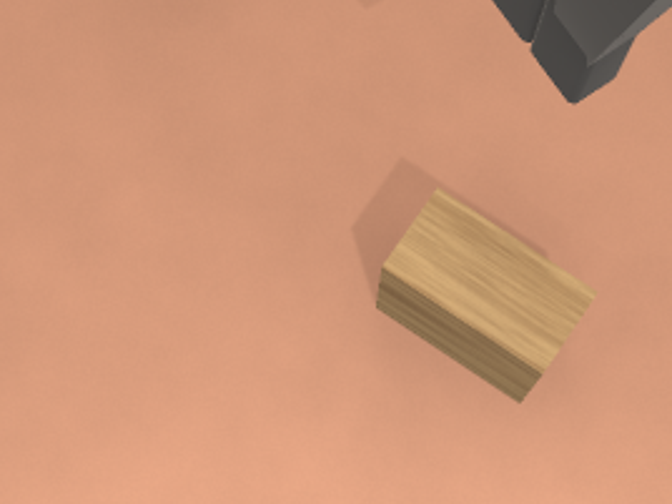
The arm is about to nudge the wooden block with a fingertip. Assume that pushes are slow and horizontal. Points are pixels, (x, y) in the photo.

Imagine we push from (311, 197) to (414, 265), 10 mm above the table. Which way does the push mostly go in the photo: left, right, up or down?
right

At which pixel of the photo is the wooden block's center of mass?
(480, 300)

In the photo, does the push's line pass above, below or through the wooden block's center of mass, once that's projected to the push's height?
Through it

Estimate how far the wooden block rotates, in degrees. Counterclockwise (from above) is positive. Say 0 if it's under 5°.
0
